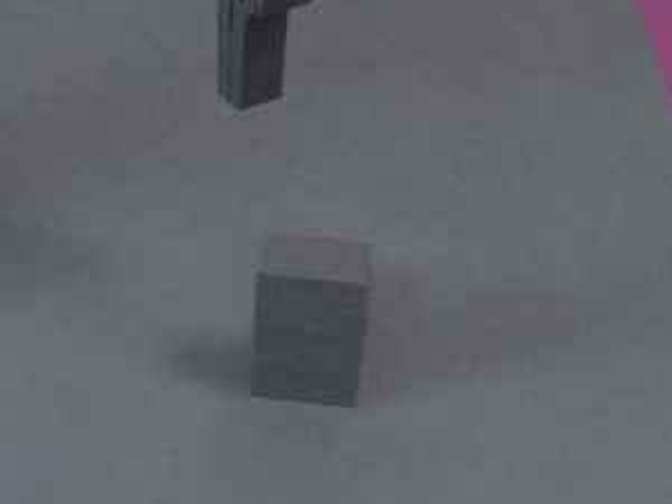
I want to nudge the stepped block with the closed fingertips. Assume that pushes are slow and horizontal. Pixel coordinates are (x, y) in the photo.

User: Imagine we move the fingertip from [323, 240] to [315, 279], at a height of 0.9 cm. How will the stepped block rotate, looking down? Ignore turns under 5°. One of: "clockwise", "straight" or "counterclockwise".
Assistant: straight
